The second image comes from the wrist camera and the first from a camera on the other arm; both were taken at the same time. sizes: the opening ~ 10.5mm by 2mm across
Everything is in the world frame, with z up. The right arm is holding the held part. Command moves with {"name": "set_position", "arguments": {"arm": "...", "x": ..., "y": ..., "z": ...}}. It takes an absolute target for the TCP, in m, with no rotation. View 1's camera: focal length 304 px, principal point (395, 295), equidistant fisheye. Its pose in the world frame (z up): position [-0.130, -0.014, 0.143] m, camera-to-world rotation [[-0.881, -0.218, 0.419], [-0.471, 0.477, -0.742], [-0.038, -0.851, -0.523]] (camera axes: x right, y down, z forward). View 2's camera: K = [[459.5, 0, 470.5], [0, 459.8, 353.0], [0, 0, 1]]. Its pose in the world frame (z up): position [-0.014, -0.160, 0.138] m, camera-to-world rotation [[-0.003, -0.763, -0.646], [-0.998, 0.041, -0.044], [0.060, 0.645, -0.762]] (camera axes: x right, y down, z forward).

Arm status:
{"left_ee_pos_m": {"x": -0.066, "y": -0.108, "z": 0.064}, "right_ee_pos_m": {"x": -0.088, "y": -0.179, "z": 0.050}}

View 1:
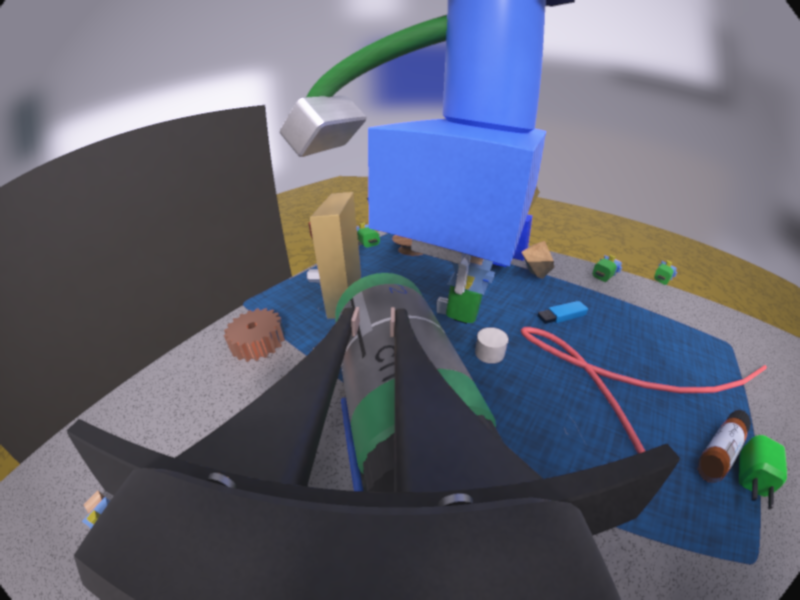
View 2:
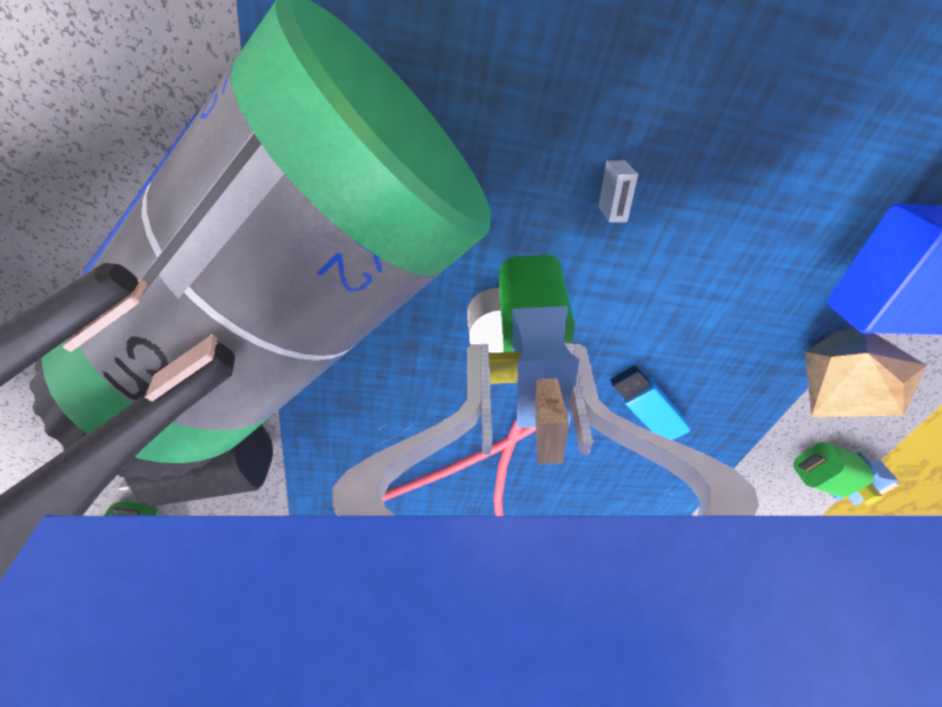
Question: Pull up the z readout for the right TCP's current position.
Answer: 0.050
